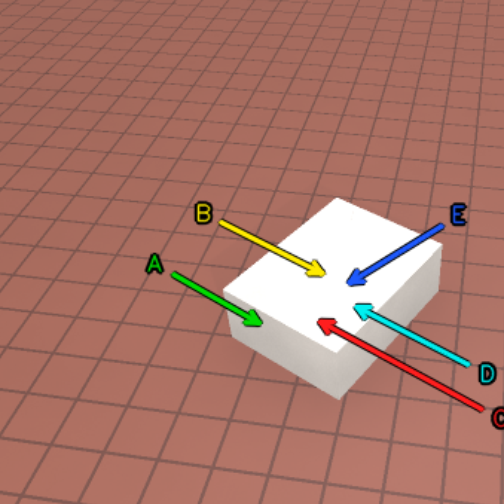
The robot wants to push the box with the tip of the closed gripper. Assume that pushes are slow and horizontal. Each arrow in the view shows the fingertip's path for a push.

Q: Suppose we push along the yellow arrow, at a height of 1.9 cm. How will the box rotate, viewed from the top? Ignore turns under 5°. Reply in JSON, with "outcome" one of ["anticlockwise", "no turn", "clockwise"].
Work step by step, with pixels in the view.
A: The push goes from [221, 222] to [321, 273].
In the view, it goes mostly right.
The center of mass is at [337, 290]. Projected to the push's height, it's at [337, 281].
The push's line passes through the center of mass.
Pushing right, through the center of mass, slides it with almost no turn.
Answer: {"outcome": "no turn"}
